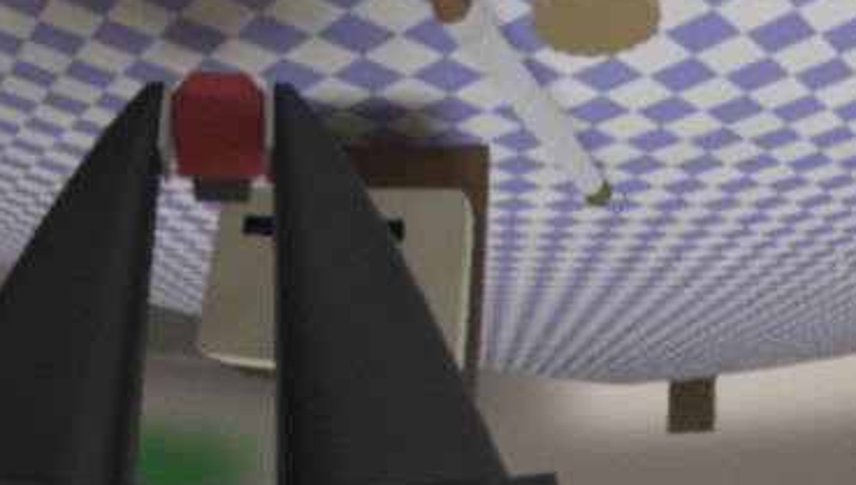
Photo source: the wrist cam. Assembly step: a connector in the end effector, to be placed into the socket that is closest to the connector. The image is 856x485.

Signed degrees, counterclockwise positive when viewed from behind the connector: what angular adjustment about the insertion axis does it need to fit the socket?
-11

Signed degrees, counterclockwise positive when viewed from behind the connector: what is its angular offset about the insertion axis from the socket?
+11

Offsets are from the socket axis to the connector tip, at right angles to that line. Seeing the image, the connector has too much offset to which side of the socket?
The left

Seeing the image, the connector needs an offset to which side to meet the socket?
The right

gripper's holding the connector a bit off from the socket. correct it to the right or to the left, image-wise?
to the right

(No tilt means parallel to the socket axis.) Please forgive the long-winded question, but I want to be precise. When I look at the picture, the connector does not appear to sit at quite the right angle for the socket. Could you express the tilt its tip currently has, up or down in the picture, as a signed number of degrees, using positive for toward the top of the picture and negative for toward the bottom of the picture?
-14°

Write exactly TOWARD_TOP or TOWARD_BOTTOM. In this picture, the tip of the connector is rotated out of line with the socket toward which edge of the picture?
TOWARD_BOTTOM

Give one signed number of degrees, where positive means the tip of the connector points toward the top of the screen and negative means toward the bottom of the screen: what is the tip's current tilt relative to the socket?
-14

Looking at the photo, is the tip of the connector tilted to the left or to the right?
To the left.

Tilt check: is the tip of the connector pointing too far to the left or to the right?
left

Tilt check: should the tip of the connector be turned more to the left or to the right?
right
